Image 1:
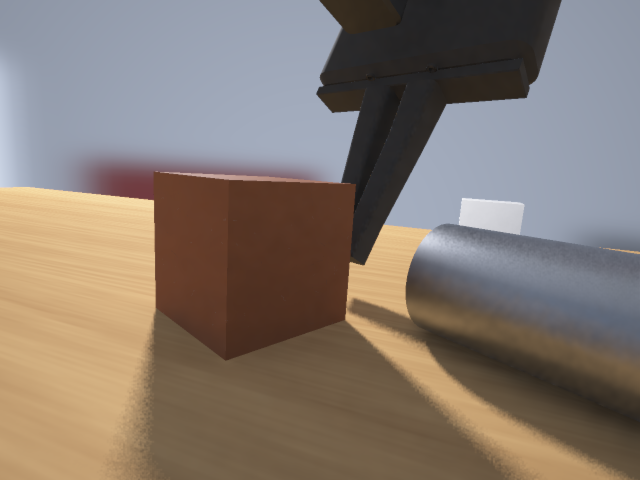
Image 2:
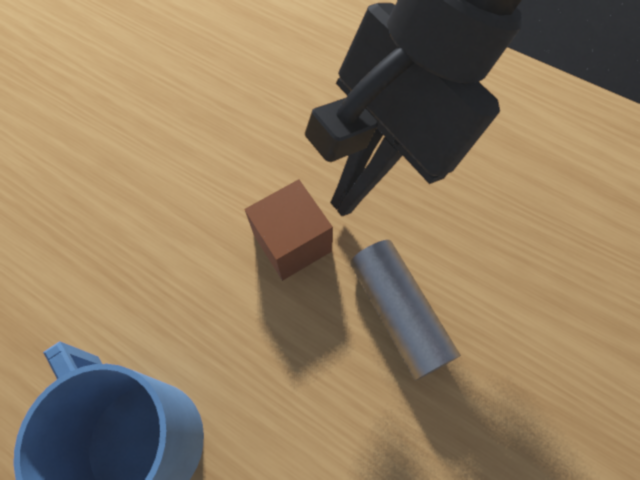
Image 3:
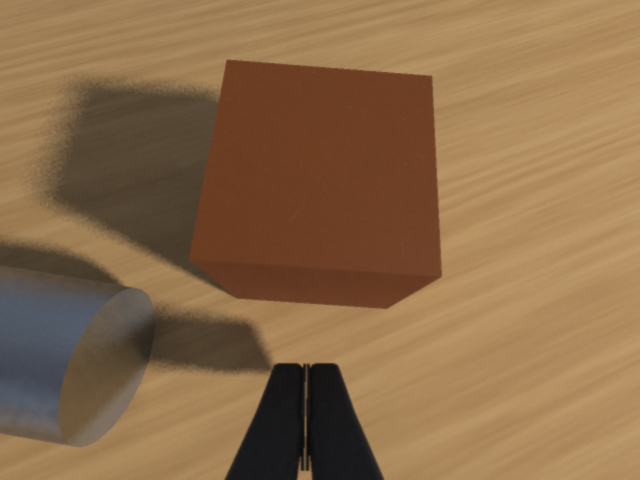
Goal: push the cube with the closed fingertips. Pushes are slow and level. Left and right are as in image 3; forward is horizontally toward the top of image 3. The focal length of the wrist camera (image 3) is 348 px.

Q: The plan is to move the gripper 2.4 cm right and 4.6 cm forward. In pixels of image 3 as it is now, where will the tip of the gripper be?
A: (382, 230)

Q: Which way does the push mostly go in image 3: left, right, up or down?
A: up

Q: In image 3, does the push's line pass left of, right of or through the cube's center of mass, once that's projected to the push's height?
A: Right of it

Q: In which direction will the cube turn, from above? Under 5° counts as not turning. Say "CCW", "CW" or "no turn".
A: CCW

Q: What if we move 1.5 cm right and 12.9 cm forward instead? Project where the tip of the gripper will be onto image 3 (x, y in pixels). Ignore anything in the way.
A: (348, 29)

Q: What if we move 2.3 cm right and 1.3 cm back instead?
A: (392, 440)

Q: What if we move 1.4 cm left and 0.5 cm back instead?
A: (254, 408)

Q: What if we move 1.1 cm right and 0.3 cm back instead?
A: (345, 397)
